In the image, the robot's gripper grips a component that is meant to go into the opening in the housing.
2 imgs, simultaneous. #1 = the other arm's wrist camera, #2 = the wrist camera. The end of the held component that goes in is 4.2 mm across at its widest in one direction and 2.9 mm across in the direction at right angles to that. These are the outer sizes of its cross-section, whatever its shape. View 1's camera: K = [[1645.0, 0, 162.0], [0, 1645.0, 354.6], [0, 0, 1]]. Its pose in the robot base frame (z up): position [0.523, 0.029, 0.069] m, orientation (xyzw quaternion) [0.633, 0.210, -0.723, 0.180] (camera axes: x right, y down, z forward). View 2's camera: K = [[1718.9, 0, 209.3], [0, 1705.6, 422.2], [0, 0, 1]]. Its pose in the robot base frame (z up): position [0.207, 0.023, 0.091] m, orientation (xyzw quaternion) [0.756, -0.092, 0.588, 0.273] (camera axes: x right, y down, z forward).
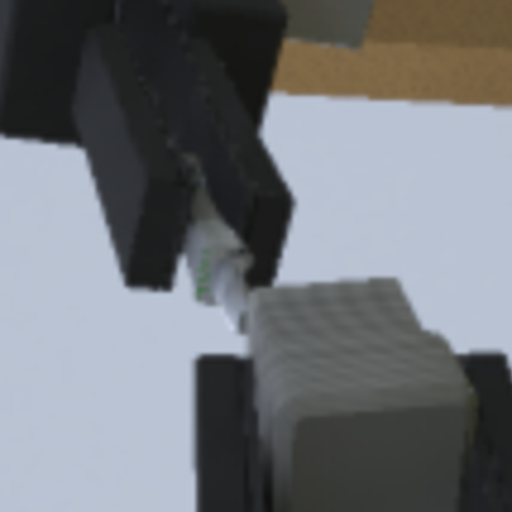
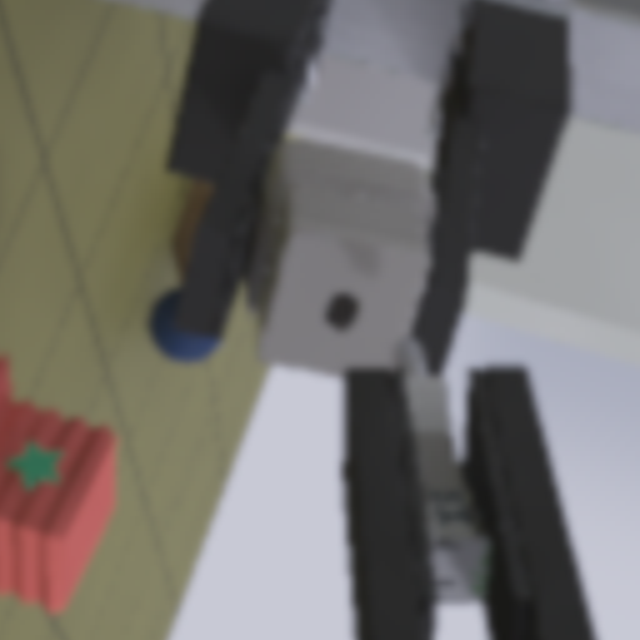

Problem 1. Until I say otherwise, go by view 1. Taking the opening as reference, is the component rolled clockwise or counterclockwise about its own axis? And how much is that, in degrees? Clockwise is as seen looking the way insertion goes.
Unclear from this view: somewhere between 6° clockwise and 27° counterclockwise. I'd look again from closer, or from another side.
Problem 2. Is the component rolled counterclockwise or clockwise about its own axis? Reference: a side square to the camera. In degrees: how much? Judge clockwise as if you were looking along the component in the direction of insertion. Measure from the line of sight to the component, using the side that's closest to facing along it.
Hard to tell from this view: probably between 9° counterclockwise and 43° counterclockwise. A closer look or another angle would help.
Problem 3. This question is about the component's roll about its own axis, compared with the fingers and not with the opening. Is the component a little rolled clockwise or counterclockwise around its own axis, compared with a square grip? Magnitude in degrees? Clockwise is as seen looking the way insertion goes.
Unclear from this view: probably between 15° clockwise and 19° counterclockwise. I'd look again from closer, or from another side.
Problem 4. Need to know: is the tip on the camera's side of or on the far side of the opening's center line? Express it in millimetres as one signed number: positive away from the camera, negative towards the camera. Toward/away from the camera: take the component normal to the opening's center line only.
-2.4
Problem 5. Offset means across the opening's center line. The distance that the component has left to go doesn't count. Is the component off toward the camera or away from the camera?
toward the camera
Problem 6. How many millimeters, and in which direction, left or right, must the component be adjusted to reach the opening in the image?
6.2 mm, right
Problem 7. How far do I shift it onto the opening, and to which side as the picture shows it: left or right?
6.2 mm to the right
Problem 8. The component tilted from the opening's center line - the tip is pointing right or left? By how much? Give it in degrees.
4° right
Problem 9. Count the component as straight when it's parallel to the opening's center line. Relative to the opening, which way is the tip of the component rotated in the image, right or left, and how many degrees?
Right, 4 degrees
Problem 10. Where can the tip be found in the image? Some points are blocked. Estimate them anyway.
(247, 322)
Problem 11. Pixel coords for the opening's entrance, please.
(320, 351)
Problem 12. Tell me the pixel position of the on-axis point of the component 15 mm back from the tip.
(215, 260)
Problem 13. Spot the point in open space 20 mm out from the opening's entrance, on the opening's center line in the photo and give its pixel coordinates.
(283, 260)
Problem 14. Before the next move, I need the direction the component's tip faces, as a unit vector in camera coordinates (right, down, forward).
[0.20, 0.49, -0.85]
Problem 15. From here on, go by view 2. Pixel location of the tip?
(404, 349)
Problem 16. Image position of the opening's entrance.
(341, 311)
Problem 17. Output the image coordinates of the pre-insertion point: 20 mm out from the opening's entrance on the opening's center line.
(348, 404)
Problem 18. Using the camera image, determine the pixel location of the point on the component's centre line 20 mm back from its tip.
(430, 457)
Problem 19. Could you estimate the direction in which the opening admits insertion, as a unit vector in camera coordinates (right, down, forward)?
[0.03, -0.52, 0.85]
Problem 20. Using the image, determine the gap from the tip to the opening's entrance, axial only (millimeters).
6.5
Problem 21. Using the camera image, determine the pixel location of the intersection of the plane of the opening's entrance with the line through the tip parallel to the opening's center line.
(401, 321)
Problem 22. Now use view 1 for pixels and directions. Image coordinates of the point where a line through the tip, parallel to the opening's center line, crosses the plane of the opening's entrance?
(258, 354)
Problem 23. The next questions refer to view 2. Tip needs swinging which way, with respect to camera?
Away from the camera.
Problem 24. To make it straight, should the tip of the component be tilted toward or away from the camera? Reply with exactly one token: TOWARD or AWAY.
AWAY
